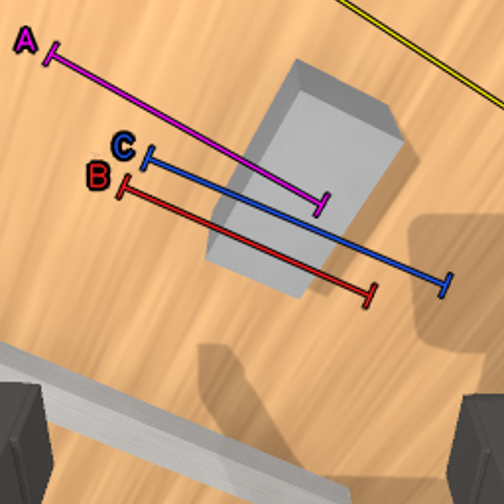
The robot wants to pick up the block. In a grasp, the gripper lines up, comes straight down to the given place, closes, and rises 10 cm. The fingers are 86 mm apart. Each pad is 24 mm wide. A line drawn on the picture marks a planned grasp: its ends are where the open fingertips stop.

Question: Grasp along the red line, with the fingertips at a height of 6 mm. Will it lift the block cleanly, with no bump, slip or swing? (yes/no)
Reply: yes
